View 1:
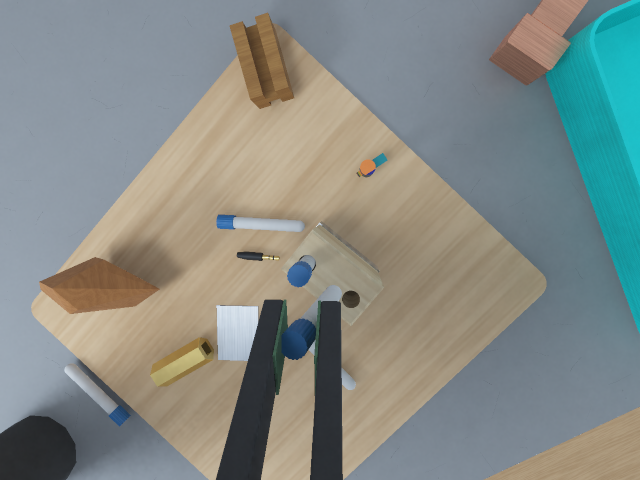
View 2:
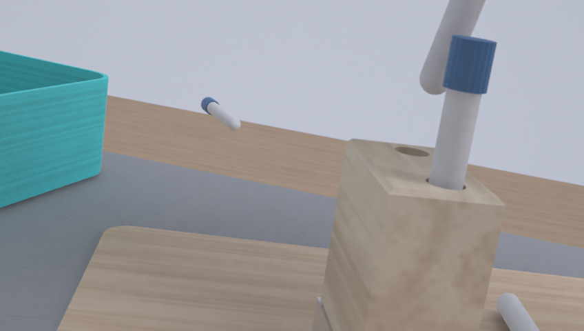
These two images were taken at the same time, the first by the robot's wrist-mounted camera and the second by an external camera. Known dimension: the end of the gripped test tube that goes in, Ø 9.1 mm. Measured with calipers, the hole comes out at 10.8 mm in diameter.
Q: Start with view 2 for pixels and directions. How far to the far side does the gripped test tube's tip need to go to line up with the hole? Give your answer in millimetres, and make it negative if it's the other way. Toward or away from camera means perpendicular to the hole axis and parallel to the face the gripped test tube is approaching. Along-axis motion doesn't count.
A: 13
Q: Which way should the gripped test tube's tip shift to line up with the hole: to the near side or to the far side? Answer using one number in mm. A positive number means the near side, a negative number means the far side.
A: -13
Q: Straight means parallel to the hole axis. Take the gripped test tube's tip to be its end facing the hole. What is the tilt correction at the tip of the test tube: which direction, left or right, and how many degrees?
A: Right, 11.3°
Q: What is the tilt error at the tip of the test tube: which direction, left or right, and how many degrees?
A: Left, 11.3°
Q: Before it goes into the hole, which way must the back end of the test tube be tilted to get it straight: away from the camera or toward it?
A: The back end must be tilted 2.7° away from the camera.
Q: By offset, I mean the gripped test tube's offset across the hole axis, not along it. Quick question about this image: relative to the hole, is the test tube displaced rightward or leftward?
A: It's displaced rightward.
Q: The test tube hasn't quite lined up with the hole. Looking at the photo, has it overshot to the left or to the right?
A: It has overshot to the right.
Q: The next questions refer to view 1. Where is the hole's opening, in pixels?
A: [351, 299]
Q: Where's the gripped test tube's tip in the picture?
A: [335, 291]
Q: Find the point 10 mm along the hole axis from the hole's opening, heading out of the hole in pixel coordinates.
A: [351, 303]
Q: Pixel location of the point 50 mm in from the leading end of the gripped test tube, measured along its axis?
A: [307, 326]
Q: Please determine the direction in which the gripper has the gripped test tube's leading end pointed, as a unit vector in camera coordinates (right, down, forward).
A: [0.27, -0.16, 0.95]
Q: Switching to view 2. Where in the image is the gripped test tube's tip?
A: [429, 93]
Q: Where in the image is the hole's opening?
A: [411, 151]
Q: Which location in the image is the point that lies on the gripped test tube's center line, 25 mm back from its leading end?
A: [464, 8]
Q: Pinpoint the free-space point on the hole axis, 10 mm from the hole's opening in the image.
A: [417, 119]
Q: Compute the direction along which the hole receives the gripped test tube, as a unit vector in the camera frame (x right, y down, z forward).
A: [-0.14, 0.96, 0.25]
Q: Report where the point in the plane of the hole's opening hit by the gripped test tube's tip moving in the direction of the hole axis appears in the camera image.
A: [416, 162]
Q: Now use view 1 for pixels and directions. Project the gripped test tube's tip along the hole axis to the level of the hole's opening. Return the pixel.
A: [336, 283]
